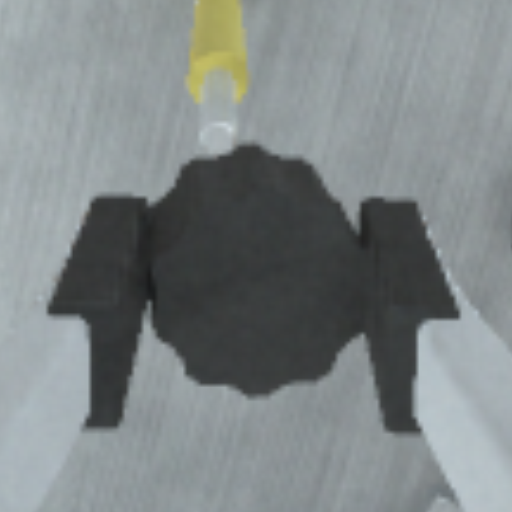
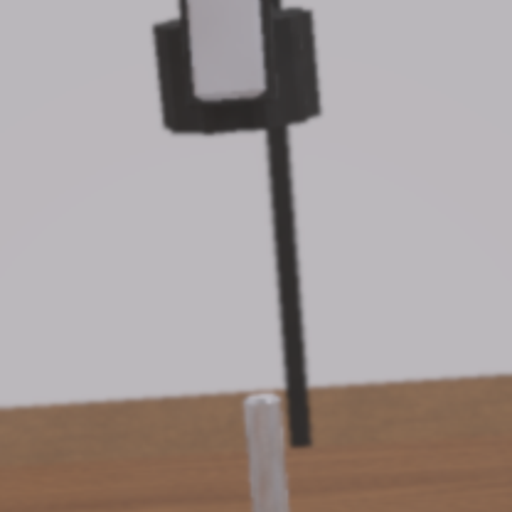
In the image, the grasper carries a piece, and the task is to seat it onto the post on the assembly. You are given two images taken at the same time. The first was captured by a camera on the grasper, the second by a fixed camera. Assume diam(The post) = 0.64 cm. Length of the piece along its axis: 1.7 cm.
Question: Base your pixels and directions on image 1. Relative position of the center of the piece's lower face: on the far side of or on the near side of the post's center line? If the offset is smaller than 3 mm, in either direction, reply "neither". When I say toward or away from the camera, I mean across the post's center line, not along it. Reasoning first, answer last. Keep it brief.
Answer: Image 1: leading end at (245, 239), post at (218, 140)
Image 2: leading end at (242, 121), post at (261, 396)
Let g be the gap along the axis, d the offset away from image 1's camera, and s the offset to the right in image 1
s ≈ 3.5 mm
In image 1 it looks 13.1 mm out along the axis: 0.29 g + 0.96 d - 0.03 s = 13.1
In image 2 it looks 46.3 mm out along the axis: 0.98 g + 0.01 d - 0.17 s = 46.3
Solving: g = 47.9 mm, d = -0.7 mm
Answer: neither
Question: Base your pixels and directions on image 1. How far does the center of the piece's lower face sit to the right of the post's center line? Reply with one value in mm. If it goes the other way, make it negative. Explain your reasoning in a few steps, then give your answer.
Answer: Leading end at (245, 239), post at (218, 140)
Gap along the axis ≈ 47.7 mm
Pushed straight on, it lands at (238, 136)
Its miss has a component of 20.4 px right
Scale that way ≈ 5.83 px/mm
Offset = 20.4 / 5.83 = 3.5 mm
Answer: 3.5
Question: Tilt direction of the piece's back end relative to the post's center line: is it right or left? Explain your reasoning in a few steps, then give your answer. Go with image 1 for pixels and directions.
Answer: Leading end at (245, 239)
10 mm back along its center line: (254, 270)
If it were straight, that would be at (247, 269)
The difference has a component of 7.2 px right
At about 8.16 px/mm, that's 7.2 / 8.16 = 0.9 mm
Its back end leans asin(0.9 / 10) = 5° that way, so its leading end points left
Answer: right
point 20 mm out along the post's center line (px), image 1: (218, 177)
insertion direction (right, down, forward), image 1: [-0.02, -0.22, 0.98]
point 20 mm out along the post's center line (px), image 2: (252, 282)
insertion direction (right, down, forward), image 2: [0.08, 0.98, 0.21]
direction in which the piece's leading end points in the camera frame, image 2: [0.10, 0.95, 0.29]
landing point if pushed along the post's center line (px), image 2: (264, 400)
